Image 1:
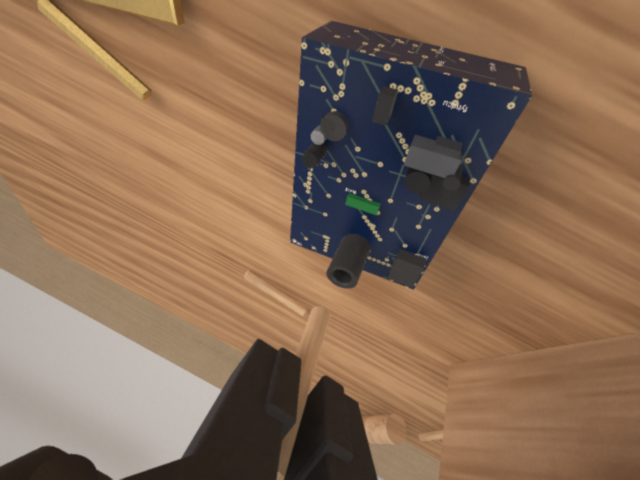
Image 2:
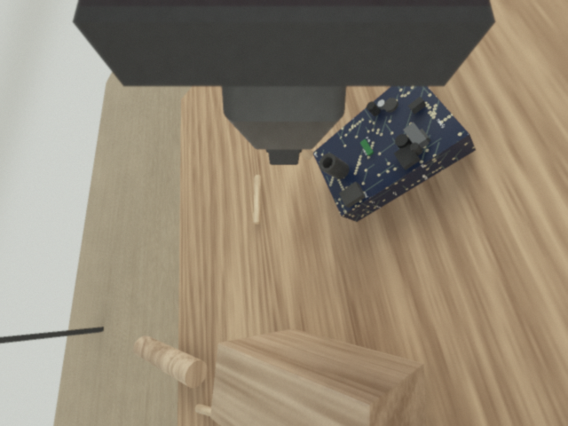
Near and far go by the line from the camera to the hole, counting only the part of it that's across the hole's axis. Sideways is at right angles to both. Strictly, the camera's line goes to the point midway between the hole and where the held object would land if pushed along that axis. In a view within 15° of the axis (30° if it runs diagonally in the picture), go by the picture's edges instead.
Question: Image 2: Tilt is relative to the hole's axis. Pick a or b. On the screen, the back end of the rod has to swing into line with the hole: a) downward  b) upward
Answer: a

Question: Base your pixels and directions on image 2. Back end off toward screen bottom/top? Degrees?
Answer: Toward screen top, 8°

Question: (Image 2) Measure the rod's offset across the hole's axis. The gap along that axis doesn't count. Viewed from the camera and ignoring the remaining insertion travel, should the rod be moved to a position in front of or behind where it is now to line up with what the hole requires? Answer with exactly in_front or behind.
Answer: in_front

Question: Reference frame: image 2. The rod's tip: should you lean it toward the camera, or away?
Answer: toward

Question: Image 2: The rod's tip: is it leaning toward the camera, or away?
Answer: away

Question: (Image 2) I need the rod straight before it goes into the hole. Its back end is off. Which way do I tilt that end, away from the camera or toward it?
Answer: Away from the camera.

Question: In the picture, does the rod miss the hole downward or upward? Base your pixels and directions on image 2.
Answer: It misses downward in the picture.

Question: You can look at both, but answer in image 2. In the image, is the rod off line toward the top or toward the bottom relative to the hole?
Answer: Toward the bottom
